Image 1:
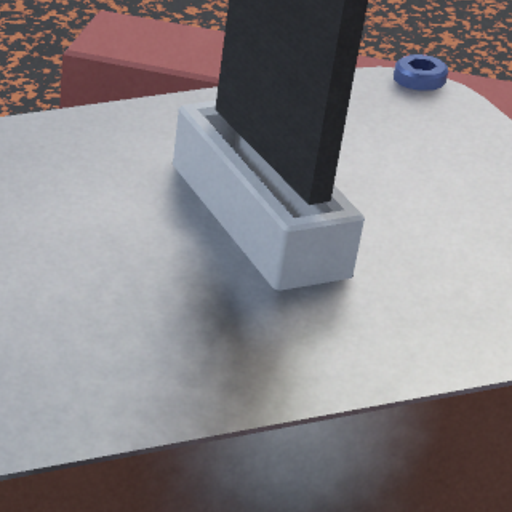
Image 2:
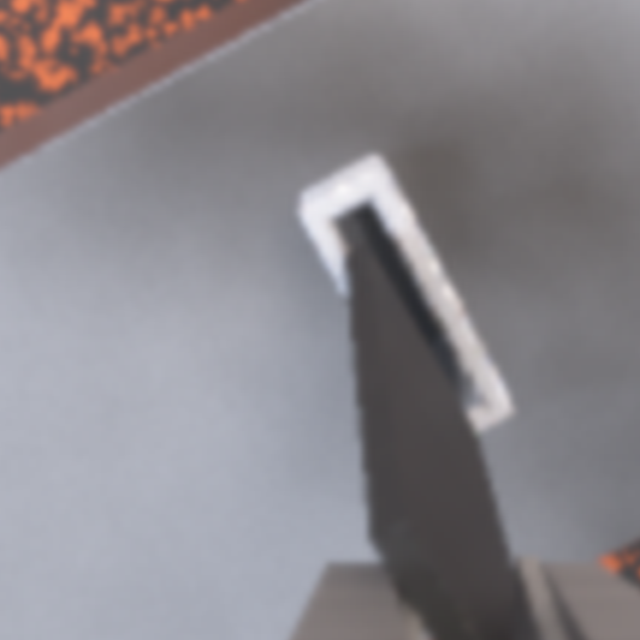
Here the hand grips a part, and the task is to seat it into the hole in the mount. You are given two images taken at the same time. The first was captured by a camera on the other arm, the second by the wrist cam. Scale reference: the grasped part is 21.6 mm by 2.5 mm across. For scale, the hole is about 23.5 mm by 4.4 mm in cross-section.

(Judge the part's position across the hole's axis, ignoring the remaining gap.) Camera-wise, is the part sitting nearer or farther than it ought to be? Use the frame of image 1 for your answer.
nearer
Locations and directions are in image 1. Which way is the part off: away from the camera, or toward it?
toward
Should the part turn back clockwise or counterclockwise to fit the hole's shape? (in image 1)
clockwise
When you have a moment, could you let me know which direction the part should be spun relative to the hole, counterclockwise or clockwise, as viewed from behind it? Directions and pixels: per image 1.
Clockwise
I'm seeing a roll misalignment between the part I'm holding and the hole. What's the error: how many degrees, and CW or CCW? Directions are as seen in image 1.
2° CCW
